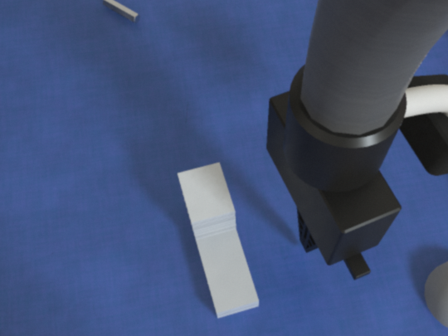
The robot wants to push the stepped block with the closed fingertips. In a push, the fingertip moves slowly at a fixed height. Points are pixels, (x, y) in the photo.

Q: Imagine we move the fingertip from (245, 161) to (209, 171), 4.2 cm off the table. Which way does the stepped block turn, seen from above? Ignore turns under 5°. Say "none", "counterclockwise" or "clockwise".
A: counterclockwise
